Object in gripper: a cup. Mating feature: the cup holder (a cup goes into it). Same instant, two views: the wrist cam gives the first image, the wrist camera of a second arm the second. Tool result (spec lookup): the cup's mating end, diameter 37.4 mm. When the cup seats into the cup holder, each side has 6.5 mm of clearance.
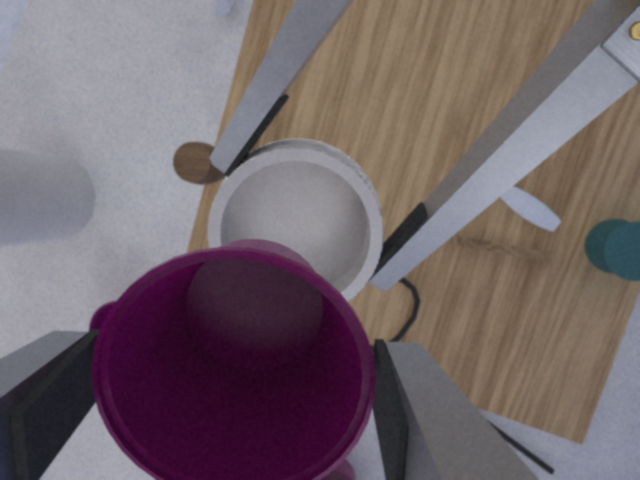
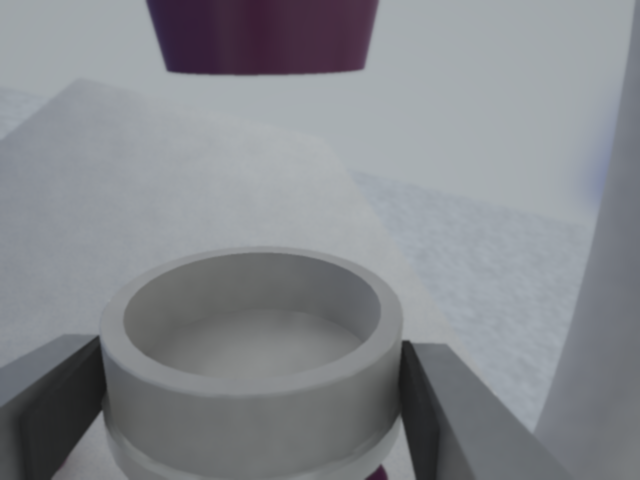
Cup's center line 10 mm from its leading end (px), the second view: (264, 12)
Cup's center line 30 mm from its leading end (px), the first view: (240, 363)
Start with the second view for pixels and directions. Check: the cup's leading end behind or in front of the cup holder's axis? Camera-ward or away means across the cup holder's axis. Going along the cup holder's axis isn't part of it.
Behind
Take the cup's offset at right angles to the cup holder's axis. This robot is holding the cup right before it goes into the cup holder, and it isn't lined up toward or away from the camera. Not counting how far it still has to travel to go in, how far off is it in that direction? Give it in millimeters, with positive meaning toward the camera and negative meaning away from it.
-12.2 mm
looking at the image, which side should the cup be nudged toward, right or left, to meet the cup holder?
left
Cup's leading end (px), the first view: (255, 307)
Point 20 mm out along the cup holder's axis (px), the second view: (252, 208)
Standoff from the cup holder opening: 43.9 mm
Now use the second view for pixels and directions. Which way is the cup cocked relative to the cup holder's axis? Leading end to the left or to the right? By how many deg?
Right, 1°
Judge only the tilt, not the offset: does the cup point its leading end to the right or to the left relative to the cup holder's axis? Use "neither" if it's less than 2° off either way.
neither
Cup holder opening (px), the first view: (295, 236)
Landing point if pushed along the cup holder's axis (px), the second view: (270, 275)
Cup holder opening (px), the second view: (255, 302)
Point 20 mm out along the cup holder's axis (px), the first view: (293, 251)
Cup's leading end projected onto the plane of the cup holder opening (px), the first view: (268, 261)
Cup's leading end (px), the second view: (267, 68)
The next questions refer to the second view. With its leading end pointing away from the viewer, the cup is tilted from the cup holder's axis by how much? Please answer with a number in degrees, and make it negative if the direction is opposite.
-2
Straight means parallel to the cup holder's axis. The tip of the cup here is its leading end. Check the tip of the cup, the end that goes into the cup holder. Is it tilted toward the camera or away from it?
Toward the camera
